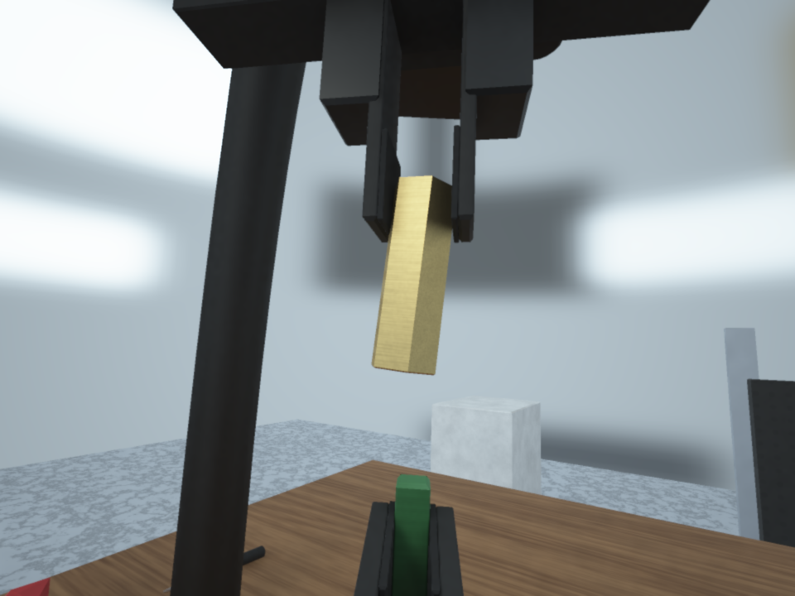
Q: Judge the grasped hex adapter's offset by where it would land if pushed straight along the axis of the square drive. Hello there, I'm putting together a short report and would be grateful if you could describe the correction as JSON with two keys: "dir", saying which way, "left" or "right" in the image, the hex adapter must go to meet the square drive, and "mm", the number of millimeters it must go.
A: {"dir": "right", "mm": 3.2}
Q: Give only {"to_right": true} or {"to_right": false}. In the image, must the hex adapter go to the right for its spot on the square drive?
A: {"to_right": true}
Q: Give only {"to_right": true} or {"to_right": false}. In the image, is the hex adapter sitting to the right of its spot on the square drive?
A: {"to_right": false}
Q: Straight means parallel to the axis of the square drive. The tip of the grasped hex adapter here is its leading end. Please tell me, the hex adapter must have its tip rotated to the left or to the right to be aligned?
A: To the right.
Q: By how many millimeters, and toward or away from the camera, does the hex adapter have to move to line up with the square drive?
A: 7.6 mm toward the camera.
